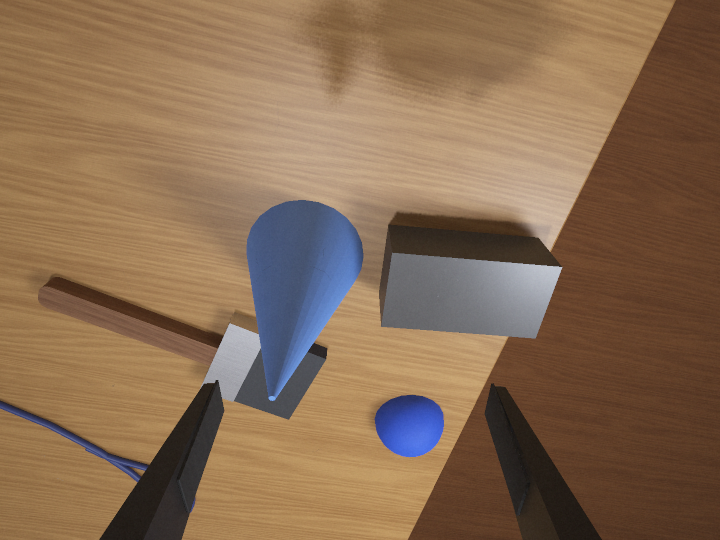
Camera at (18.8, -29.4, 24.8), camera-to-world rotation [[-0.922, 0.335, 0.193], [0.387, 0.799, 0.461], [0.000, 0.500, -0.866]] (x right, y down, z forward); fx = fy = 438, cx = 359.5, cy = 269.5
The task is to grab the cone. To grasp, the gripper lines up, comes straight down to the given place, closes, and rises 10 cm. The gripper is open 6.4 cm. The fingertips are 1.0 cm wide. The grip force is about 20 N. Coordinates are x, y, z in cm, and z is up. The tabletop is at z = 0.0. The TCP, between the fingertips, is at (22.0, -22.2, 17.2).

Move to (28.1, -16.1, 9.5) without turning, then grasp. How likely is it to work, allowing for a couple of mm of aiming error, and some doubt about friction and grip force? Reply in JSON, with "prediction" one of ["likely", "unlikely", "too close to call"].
{"prediction": "unlikely"}

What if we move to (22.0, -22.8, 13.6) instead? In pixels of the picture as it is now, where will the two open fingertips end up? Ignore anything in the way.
(243, 293) and (452, 296)

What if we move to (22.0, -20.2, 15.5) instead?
(273, 397) and (490, 400)
